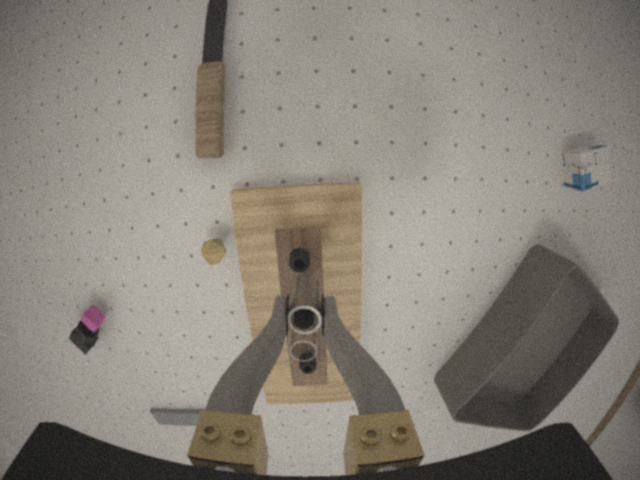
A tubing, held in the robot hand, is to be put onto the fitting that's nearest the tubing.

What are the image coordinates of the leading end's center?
x=307, y=283
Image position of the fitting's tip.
x=299, y=264
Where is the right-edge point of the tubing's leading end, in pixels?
x=321, y=283
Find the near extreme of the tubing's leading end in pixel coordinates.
x=308, y=270
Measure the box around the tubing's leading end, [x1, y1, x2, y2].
[294, 270, 321, 295]
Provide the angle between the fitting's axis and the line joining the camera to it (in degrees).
23°
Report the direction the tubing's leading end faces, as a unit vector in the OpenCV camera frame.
[0.00, -0.29, 0.96]
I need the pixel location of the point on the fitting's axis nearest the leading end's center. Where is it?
x=299, y=265
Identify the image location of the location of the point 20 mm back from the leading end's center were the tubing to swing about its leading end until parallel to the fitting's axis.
x=308, y=299
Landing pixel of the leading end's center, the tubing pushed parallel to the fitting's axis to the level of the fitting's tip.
x=307, y=281
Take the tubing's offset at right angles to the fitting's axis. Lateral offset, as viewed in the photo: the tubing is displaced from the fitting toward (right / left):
Right
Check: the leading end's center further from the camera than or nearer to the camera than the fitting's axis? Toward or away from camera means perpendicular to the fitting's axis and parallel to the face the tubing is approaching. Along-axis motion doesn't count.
Further
